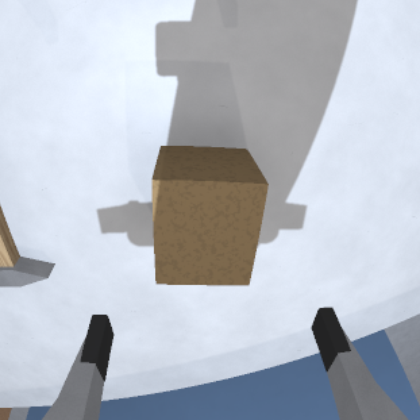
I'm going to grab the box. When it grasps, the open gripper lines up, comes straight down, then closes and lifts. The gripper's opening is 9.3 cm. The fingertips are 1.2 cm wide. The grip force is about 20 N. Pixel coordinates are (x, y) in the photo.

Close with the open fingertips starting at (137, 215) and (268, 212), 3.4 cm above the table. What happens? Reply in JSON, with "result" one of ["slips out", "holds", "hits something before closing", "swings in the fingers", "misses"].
{"result": "holds"}
